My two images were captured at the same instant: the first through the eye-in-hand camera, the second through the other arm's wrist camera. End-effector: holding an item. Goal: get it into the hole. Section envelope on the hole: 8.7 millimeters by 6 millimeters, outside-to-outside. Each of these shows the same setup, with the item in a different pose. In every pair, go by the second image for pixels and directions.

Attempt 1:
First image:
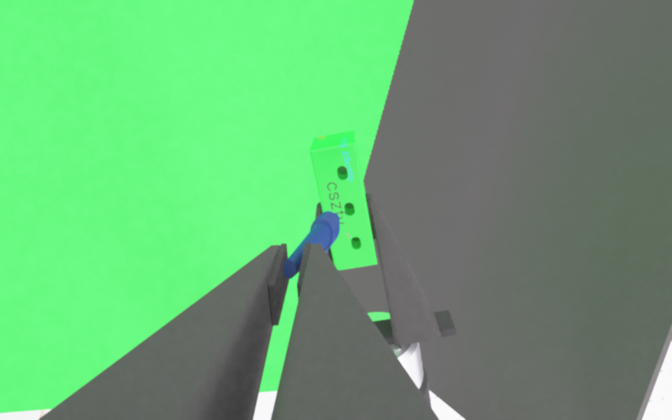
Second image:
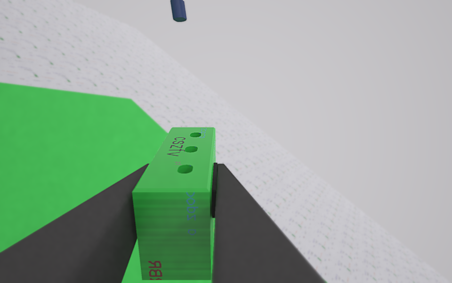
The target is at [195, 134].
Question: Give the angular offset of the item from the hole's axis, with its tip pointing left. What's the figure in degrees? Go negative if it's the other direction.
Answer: -6
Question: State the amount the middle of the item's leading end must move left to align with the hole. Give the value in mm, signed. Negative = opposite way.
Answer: -6
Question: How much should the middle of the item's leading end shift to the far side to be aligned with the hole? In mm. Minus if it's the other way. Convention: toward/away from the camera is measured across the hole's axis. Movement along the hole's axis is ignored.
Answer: 6
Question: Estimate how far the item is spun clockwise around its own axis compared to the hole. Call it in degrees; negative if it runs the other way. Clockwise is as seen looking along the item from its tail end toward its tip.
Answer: 14
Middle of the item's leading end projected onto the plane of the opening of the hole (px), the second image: [185, 138]

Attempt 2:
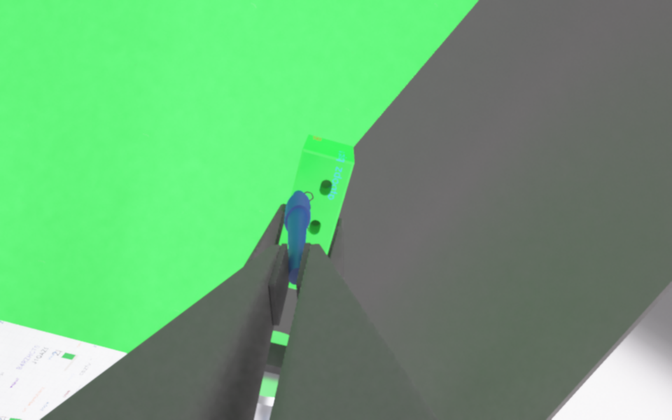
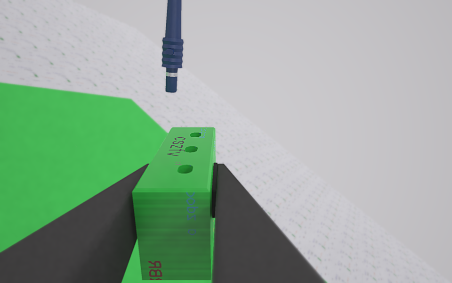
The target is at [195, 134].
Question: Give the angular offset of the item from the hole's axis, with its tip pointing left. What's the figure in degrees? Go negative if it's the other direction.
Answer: 5
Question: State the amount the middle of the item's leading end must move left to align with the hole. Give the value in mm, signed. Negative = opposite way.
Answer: -12
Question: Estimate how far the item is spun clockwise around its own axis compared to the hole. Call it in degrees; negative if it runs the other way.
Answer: 1
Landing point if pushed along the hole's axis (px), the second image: [173, 135]

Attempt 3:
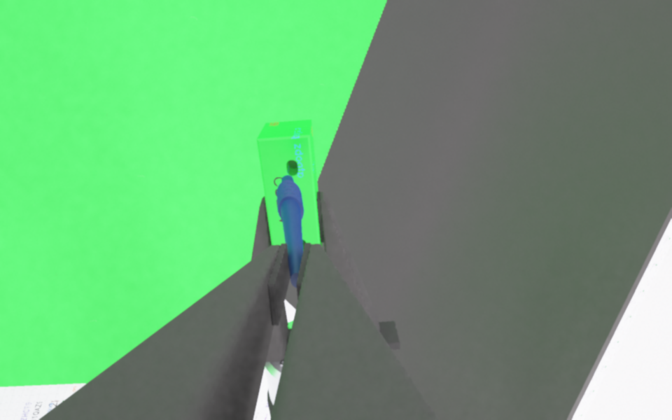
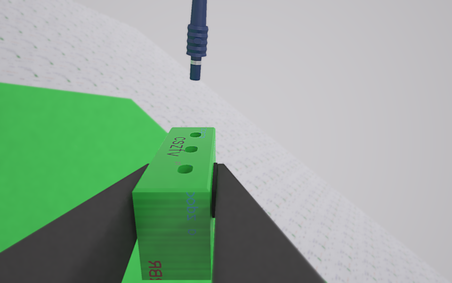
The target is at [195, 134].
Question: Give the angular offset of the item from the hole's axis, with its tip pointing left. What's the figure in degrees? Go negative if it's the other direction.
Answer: 5
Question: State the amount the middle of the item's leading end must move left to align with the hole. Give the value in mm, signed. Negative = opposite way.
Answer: 1
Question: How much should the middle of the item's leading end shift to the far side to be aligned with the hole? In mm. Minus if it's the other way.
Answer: -2
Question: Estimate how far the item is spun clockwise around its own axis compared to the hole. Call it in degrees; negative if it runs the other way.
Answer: -6
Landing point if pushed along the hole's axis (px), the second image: [196, 133]
